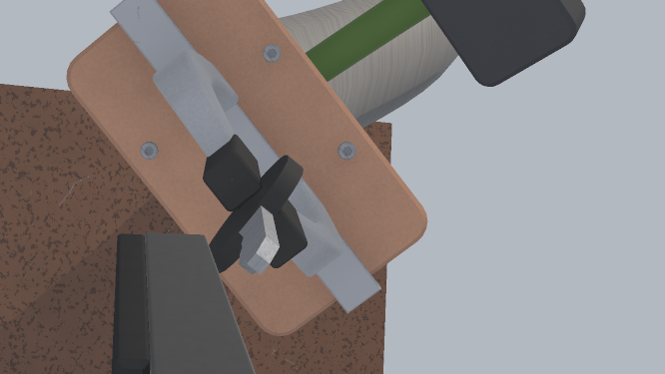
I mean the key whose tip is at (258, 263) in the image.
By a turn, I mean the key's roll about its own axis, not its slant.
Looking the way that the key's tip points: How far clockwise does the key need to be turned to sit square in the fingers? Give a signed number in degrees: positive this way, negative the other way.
-13.0

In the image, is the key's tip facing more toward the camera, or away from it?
Toward

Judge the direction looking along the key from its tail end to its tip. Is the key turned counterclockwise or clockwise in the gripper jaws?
Clockwise

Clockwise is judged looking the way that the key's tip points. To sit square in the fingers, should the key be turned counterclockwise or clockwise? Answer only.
Counterclockwise
